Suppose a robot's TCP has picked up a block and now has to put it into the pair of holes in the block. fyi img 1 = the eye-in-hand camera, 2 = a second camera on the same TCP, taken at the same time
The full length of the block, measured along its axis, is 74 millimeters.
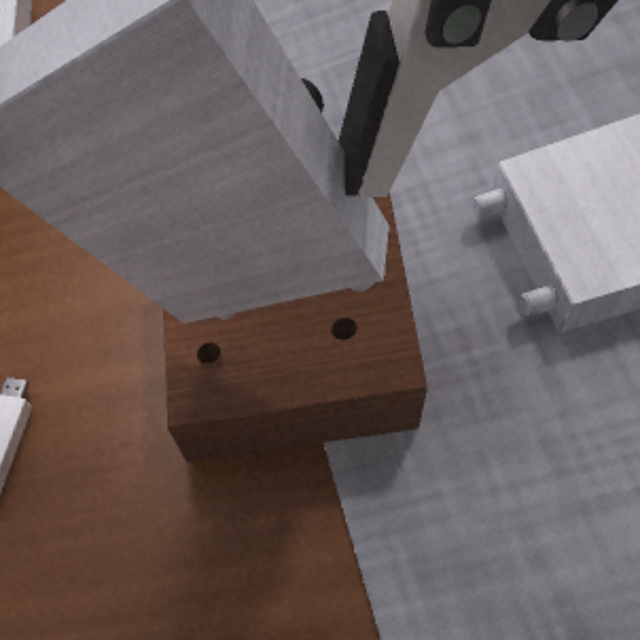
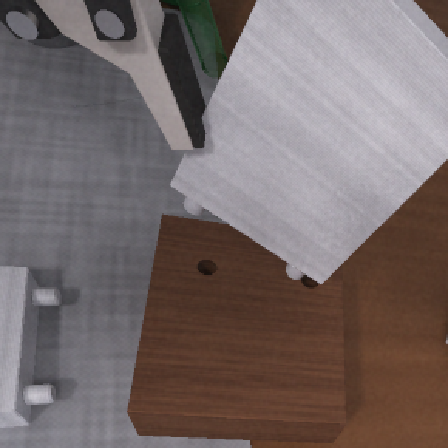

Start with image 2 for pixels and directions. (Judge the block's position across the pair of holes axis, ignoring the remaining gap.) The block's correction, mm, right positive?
5 mm
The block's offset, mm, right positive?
-5 mm
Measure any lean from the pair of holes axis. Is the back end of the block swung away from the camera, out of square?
Yes
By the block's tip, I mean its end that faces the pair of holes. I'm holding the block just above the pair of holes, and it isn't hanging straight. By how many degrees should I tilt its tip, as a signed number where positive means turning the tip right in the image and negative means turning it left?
22°
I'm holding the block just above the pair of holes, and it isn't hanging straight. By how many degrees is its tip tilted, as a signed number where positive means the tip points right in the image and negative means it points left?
-22°
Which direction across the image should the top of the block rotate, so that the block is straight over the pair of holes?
Left
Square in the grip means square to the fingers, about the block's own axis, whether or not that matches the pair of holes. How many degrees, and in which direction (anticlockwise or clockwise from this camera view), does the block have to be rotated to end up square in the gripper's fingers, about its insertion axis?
12°, anticlockwise
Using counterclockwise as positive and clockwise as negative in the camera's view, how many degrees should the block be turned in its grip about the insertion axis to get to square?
+12°
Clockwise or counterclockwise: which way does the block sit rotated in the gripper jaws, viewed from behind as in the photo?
Clockwise
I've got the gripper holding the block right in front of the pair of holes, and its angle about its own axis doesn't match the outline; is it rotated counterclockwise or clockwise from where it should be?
It's rotated 14° clockwise from where it should be.
